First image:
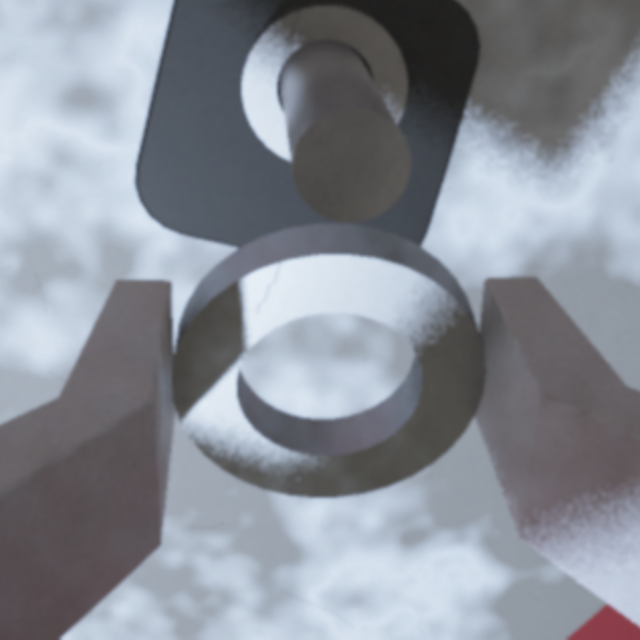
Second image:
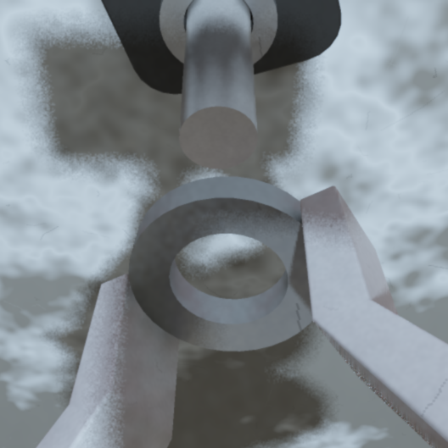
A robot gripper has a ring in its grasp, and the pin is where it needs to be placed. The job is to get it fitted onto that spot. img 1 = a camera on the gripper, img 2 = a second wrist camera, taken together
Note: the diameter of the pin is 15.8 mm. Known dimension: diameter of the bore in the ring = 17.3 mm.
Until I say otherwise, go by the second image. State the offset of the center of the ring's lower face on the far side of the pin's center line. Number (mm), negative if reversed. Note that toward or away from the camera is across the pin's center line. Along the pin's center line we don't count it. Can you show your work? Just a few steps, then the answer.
The second image: leading end at (230, 256), pin at (218, 138)
The first image: leading end at (326, 351), pin at (351, 166)
Let g be the gap along the axis, d the offset away from the second image's camera, and s the offset to the right in the second image
s ≈ 2.0 mm
In the second image it looks 17.7 mm out along the axis: 0.61 g + 0.79 d - 0.01 s = 17.7
In the first image it looks 16.3 mm out along the axis: 0.31 g - 0.6 d - 0.73 s = 16.3
Solving: g = 40.4 mm, d = -8.7 mm
Answer: -8.7
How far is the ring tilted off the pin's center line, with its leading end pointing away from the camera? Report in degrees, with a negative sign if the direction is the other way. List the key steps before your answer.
If it were straight, the ring would be seen about 48° from end-on
It's seen about 39° from end-on
Its rear end leans 48 - 39 = 9° closer to the camera, so its leading end points farther from the camera
Answer: 9
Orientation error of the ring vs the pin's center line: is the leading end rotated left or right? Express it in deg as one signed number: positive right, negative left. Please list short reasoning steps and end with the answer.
Leading end at (230, 256)
10 mm back along its center line: (226, 301)
If it were straight, that would be at (231, 309)
The difference has a component of 4.9 px left
At about 7.1 px/mm, that's 4.9 / 7.1 = 0.7 mm
Its rear end leans asin(0.7 / 10) = 4° that way, so its leading end points right
Answer: 4
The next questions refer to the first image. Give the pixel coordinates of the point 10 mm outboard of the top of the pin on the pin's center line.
(360, 190)
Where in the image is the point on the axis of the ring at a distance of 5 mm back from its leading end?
(329, 383)
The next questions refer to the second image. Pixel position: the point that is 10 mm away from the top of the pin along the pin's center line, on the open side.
(218, 171)
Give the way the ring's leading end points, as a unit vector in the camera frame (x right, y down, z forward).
[0.05, -0.61, 0.79]
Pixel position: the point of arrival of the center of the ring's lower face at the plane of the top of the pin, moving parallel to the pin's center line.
(228, 102)
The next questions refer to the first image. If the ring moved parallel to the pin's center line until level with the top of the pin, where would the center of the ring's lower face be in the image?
(304, 212)
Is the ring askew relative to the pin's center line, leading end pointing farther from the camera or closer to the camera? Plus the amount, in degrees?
9° closer
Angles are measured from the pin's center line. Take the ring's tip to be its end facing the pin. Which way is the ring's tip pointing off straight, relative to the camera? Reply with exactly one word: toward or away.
toward
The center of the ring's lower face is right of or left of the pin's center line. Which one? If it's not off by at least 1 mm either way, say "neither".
left
